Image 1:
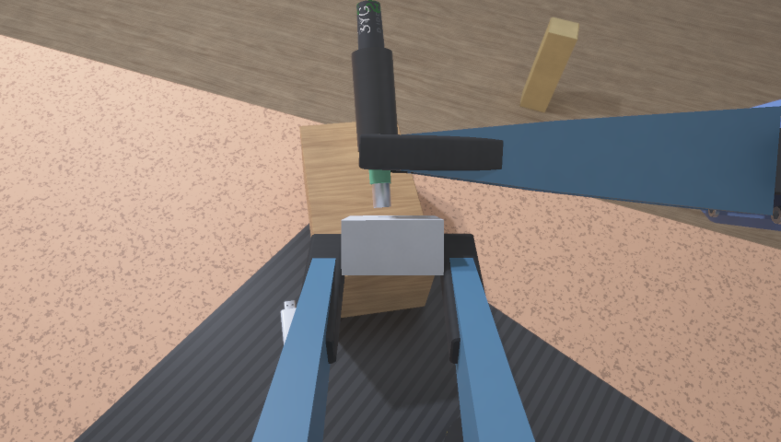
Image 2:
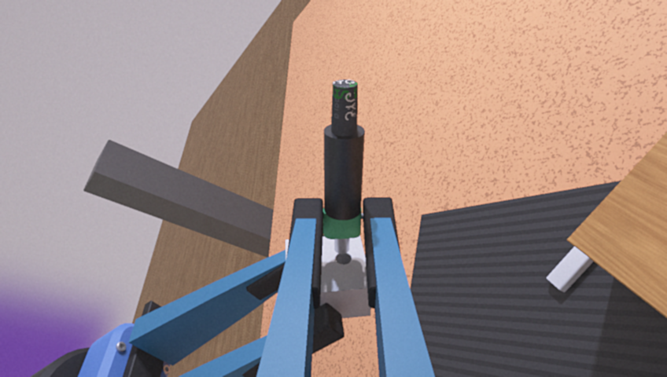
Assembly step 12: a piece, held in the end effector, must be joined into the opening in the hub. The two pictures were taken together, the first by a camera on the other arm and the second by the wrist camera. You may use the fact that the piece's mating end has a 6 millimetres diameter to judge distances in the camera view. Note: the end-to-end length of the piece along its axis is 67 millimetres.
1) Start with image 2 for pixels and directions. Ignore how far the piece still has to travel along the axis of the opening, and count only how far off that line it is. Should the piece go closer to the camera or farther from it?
Closer
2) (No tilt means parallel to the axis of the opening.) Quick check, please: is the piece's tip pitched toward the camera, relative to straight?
Yes
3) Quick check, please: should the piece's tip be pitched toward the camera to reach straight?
No
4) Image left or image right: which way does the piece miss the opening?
Image left
